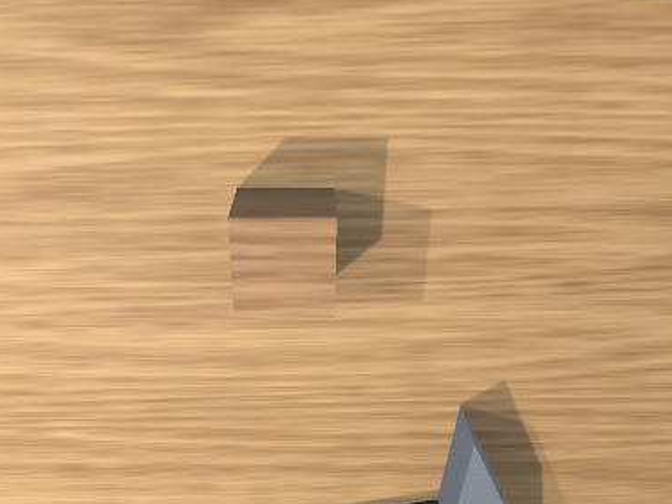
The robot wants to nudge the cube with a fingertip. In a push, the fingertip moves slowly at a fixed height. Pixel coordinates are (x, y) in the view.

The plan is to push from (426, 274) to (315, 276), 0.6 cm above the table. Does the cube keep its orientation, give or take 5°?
No
